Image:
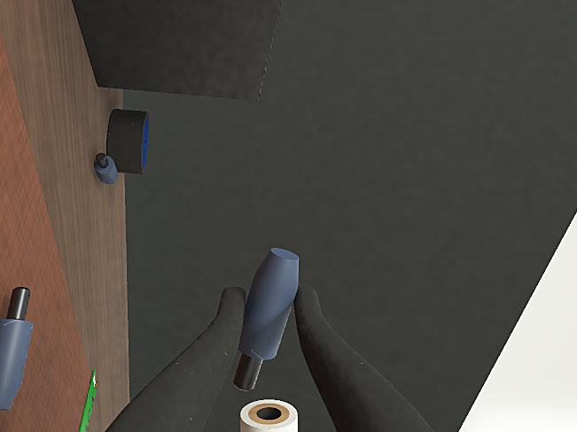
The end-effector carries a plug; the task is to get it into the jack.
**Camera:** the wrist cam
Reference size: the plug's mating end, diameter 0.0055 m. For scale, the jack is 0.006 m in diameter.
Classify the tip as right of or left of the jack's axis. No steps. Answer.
Left
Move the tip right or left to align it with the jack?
Right
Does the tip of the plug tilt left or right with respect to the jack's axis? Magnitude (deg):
17 degrees left
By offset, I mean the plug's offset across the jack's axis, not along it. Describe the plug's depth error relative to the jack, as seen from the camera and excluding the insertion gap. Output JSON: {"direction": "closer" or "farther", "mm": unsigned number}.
{"direction": "farther", "mm": 7.4}
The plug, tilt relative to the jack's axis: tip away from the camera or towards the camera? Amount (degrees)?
5 degrees away
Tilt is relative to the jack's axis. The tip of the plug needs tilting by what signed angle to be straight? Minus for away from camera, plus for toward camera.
+5°
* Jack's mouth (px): (268, 413)
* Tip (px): (242, 386)
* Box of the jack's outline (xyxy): [256, 407, 281, 420]
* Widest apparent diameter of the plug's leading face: 15 px
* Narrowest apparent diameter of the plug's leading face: 8 px
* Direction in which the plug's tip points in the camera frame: [-0.29, 0.94, 0.16]
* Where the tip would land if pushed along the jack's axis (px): (242, 398)
